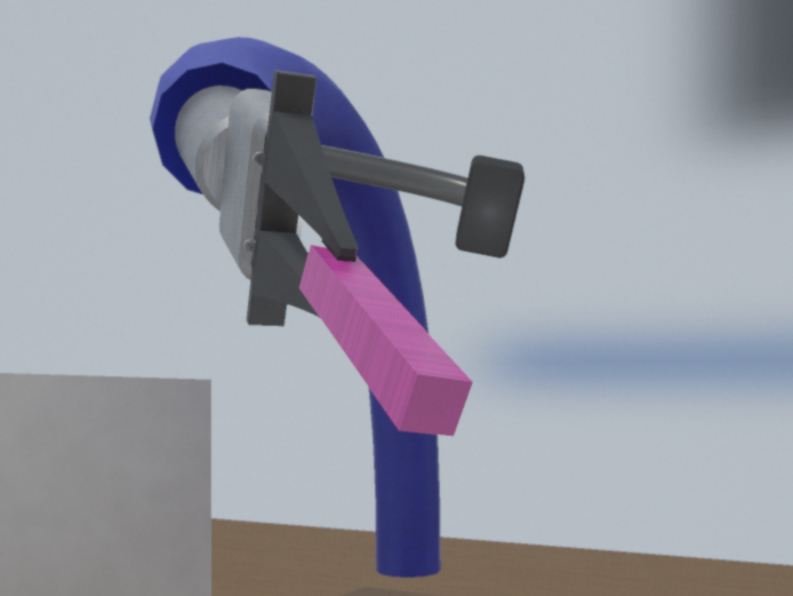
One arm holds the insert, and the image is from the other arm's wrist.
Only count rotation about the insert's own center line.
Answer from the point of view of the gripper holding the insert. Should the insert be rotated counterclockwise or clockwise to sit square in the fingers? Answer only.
Clockwise
